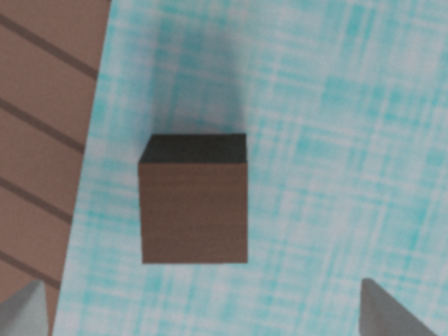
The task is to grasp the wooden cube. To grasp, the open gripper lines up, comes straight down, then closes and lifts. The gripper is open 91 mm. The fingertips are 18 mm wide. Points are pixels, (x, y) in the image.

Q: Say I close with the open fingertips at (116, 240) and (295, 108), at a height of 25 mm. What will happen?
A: It's held firmly, and lifts cleanly.
